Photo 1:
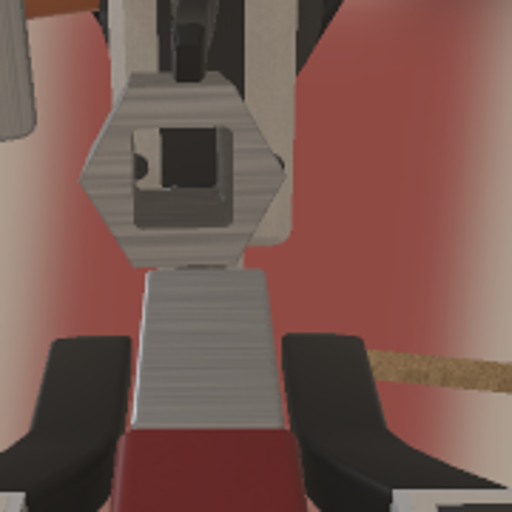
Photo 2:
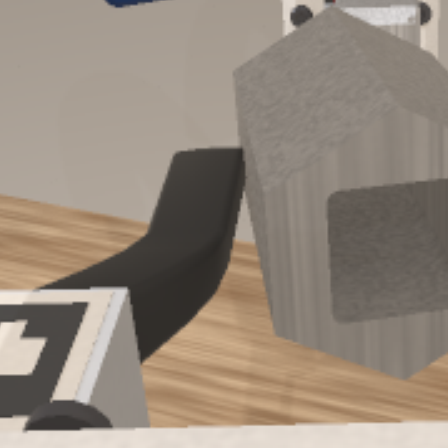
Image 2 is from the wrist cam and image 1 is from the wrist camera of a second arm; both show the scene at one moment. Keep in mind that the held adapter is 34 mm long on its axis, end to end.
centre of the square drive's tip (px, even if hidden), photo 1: (206, 314)
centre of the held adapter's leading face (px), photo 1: (183, 178)
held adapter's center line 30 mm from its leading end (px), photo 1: (176, 150)
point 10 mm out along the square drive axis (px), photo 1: (206, 276)
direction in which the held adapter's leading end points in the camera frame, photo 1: [0.03, 0.26, -0.96]
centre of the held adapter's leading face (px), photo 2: (335, 115)
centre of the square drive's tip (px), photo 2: (378, 53)
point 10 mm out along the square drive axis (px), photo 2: (379, 78)
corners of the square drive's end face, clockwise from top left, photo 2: (341, 20), (413, 17), (414, 85), (343, 87)
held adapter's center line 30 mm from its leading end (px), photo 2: (391, 228)
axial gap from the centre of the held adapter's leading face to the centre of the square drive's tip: 28.4 mm
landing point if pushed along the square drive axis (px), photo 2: (339, 35)
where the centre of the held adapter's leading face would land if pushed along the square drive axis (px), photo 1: (179, 268)

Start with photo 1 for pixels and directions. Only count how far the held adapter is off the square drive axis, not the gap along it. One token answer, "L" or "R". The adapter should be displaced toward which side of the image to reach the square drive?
R

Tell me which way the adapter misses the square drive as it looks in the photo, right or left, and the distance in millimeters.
Left, 3.0 millimeters

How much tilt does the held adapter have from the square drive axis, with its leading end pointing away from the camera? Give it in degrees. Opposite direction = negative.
-11

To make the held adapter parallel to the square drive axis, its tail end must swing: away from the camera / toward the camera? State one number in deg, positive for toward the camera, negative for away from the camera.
11

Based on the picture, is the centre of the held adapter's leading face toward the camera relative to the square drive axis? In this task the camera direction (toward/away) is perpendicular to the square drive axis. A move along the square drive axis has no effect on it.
yes

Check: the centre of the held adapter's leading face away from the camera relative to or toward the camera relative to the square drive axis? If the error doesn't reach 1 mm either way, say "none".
toward

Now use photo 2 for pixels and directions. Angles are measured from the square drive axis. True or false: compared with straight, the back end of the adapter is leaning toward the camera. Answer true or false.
true

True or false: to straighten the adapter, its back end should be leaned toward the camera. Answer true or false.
false
